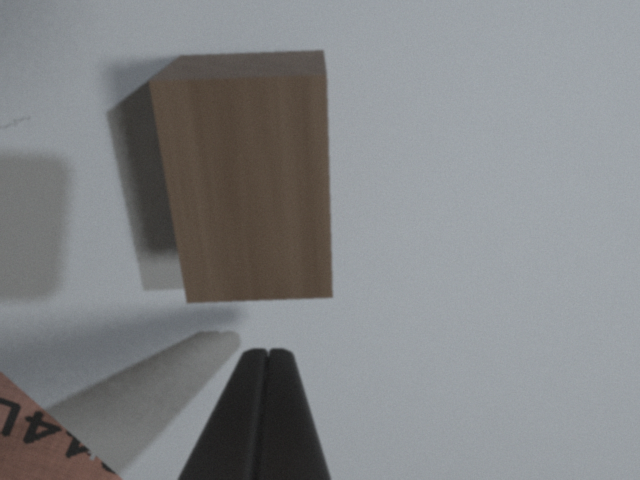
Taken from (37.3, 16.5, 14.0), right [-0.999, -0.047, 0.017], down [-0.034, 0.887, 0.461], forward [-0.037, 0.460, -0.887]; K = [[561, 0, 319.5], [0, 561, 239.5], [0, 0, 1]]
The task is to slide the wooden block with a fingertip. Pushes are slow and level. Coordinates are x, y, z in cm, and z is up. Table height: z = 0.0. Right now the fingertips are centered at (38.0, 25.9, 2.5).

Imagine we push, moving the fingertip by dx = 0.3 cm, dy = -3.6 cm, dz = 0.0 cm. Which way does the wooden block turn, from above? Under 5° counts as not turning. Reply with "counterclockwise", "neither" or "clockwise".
neither

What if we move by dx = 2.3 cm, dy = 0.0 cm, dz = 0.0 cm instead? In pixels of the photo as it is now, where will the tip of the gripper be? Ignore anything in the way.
(179, 353)
